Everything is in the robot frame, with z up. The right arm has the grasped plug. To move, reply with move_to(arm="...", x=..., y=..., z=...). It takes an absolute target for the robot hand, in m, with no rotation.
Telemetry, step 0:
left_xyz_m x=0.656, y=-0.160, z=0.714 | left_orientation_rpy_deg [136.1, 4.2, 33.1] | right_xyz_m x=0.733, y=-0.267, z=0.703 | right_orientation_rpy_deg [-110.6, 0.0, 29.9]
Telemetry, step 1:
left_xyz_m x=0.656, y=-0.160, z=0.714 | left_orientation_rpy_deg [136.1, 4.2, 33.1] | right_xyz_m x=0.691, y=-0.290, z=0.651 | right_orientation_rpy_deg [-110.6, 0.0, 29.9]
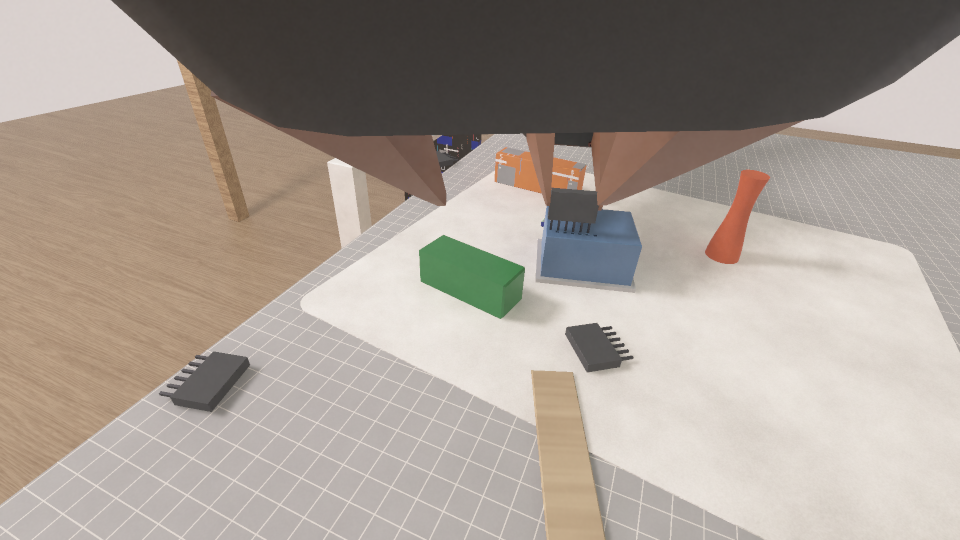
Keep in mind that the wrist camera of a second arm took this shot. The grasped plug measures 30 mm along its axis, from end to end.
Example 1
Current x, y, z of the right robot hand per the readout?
x=0.691, y=-0.290, z=0.651

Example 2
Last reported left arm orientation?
[136.1, 4.2, 33.1]

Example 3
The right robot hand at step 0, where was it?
x=0.733, y=-0.267, z=0.703
